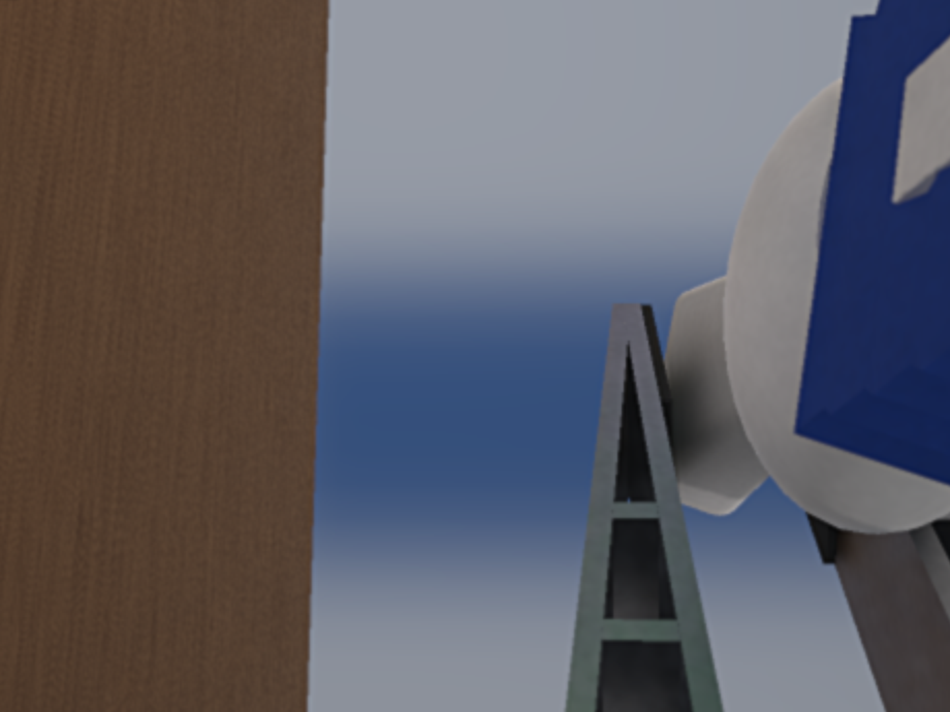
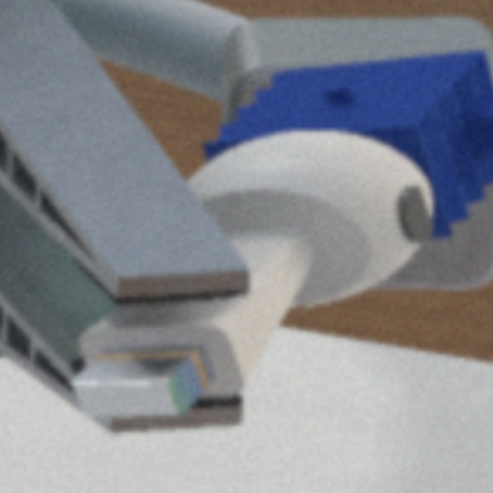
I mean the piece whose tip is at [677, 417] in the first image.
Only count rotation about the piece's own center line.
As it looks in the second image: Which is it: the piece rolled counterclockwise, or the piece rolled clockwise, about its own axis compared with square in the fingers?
Counterclockwise
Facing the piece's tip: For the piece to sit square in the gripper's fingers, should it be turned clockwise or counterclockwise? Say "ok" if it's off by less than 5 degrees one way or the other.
Clockwise
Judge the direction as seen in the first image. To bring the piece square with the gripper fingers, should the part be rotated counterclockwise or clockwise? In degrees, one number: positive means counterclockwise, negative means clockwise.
+16
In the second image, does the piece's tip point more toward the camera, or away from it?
Toward
